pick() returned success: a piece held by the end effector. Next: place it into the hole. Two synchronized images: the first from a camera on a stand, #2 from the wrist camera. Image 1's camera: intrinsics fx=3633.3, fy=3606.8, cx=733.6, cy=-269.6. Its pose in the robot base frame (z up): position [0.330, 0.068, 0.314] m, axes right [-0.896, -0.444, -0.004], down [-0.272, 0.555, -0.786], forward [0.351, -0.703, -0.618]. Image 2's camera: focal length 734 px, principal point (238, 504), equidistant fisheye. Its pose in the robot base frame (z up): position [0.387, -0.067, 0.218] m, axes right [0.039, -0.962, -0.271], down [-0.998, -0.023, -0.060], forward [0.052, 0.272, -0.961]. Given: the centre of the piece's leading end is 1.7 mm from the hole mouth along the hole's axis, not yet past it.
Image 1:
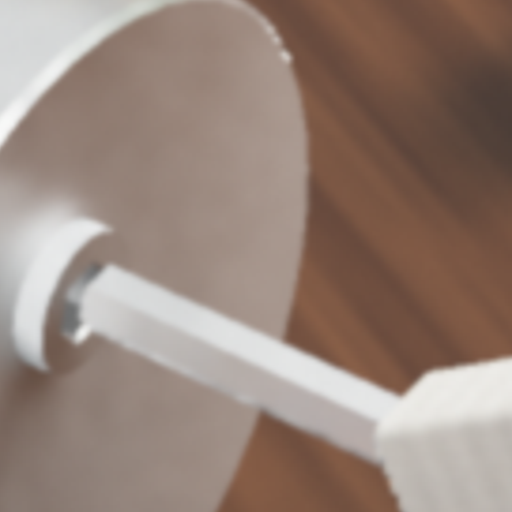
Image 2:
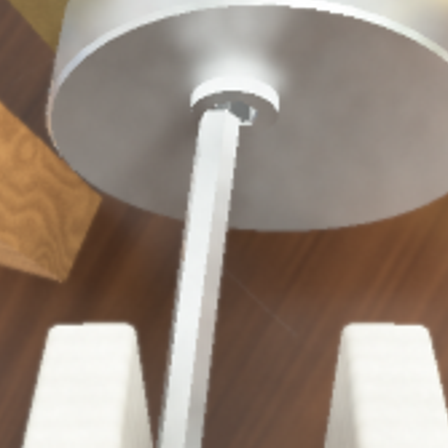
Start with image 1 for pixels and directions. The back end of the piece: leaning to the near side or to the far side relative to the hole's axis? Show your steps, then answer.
If it were straight, the piece would be seen about 63° from end-on
It's seen about 61° from end-on
Its back end leans 63 - 61 = 2° to the near side, so its tip points to the far side
Answer: Near side
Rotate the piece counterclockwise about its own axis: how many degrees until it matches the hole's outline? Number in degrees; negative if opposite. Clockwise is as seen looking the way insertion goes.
4
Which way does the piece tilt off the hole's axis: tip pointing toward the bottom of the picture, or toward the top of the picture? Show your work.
Tip at (98, 296)
10 mm back along its center line: (236, 360)
If it were straight, that would be at (243, 352)
The difference has a component of 10.0 px toward the bottom of the picture
At about 17.67 px/mm, that's 10.0 / 17.67 = 0.6 mm
Its back end leans asin(0.6 / 10) = 3° that way, so its tip points toward the top of the picture
Answer: Up
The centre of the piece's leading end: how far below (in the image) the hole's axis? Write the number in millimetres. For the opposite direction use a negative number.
-0.6
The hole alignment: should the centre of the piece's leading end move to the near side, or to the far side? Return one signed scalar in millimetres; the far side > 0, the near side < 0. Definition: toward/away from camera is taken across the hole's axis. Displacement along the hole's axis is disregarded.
2.2
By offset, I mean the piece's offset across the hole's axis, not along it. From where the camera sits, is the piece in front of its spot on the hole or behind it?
in front
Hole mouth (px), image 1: (85, 302)
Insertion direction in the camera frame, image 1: [-0.90, -0.27, 0.35]
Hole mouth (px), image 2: (234, 114)
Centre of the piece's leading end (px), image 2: (220, 118)
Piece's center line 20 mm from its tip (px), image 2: (196, 298)
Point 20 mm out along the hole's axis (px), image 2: (226, 287)
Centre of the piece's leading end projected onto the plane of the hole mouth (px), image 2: (221, 104)
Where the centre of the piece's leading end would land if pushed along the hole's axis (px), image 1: (73, 286)
